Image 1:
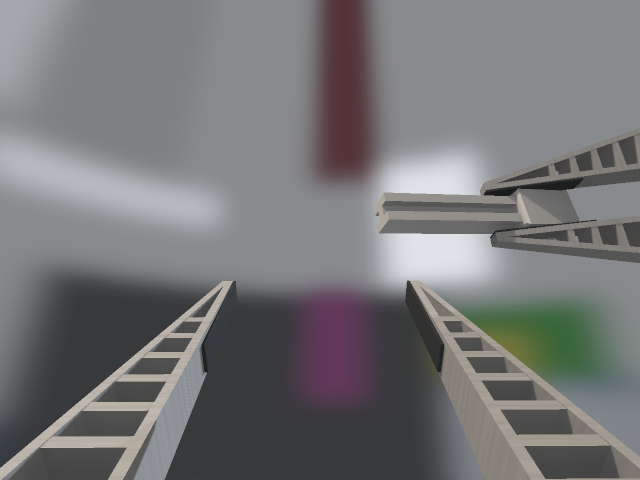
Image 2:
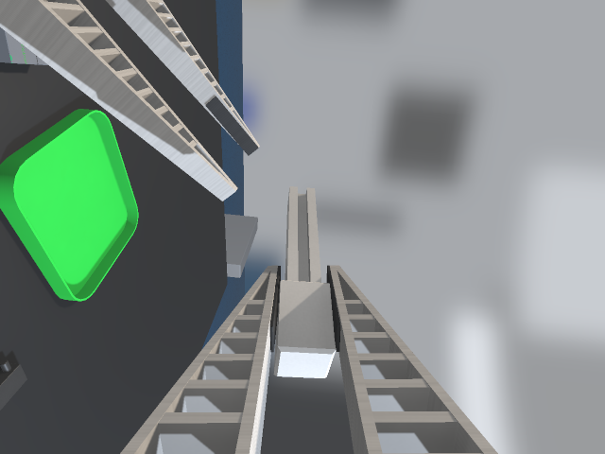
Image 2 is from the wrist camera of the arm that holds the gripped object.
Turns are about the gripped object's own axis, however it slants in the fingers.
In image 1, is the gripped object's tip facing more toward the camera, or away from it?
Toward
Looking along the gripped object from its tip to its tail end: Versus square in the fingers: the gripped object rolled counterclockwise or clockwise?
Counterclockwise
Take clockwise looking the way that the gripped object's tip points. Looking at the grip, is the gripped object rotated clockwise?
Yes
